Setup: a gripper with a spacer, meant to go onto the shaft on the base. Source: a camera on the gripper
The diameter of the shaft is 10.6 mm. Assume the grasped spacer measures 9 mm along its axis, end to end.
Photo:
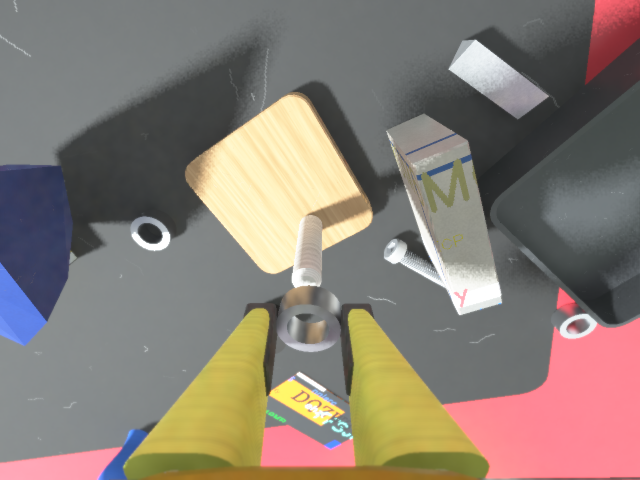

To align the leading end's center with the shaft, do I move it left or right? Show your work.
Leading end at (310, 308), shaft at (306, 283)
Gap along the axis ≈ 12.2 mm
Pushed straight on, it lands at (311, 284)
Its miss has a component of 5.5 px right
Scale that way ≈ 2.85 px/mm
Offset = 5.5 / 2.85 = 1.9 mm
Final answer: Left
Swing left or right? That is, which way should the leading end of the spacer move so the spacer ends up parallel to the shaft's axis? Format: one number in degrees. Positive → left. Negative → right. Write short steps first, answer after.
Leading end at (310, 308)
10 mm back along its center line: (307, 332)
If it were straight, that would be at (309, 332)
The difference has a component of 1.7 px left
At about 3.43 px/mm, that's 1.7 / 3.43 = 0.5 mm
Its back end leans asin(0.5 / 10) = 3° that way, so its leading end points right
Final answer: 3
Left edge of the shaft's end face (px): (297, 282)
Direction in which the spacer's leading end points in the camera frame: [0.08, -0.50, 0.86]
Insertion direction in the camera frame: [0.03, -0.50, 0.86]
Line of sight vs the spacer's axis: 43 deg
